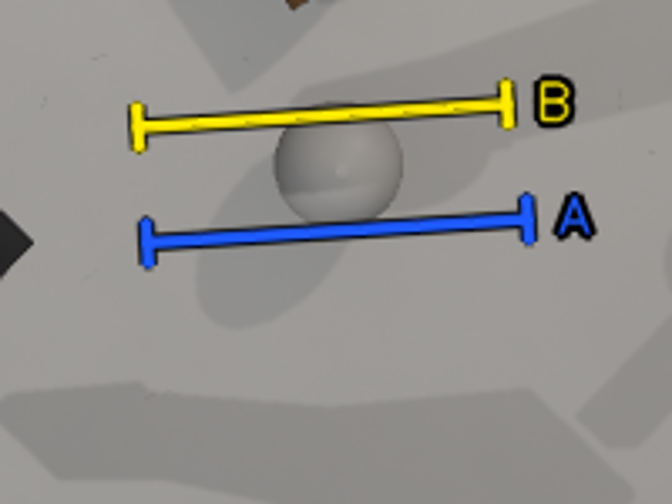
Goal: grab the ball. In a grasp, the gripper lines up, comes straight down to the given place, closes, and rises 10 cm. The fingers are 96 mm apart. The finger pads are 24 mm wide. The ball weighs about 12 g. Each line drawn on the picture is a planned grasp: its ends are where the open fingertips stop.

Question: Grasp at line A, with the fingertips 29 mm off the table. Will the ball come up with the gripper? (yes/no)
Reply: no
